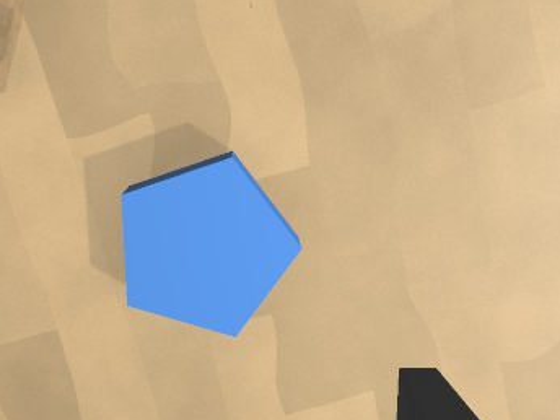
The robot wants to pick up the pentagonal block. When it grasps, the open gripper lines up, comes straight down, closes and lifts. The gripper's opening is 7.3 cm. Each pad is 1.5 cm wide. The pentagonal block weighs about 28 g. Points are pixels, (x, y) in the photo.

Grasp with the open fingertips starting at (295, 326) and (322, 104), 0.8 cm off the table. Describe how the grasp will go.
It slips out as the fingers close.
